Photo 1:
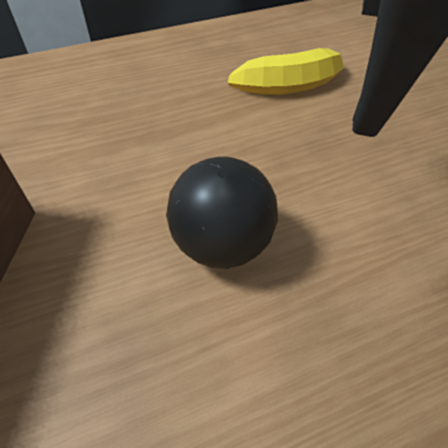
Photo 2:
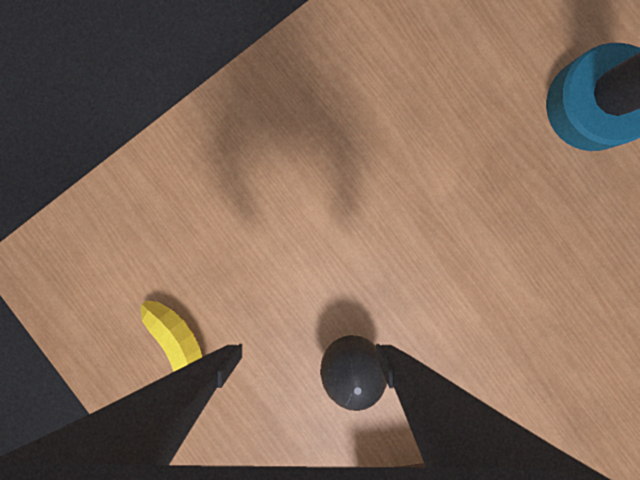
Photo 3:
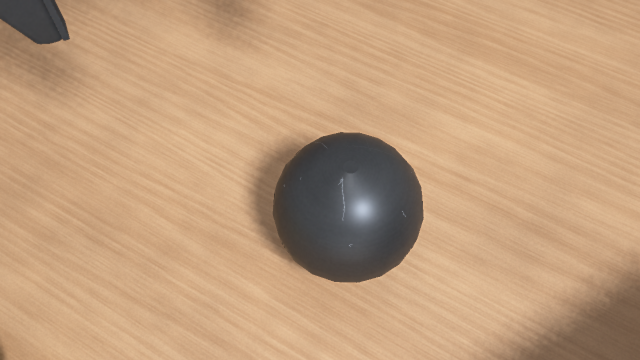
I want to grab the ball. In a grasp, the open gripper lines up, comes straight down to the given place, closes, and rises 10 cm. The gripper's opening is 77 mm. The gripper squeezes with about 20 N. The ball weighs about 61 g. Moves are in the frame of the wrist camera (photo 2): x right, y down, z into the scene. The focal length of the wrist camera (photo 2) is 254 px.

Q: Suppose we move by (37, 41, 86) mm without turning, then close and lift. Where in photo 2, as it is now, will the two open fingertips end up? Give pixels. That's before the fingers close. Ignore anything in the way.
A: (311, 354) and (395, 354)

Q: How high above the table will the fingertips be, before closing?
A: 17 mm

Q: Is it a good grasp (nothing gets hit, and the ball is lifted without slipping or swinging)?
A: Yes
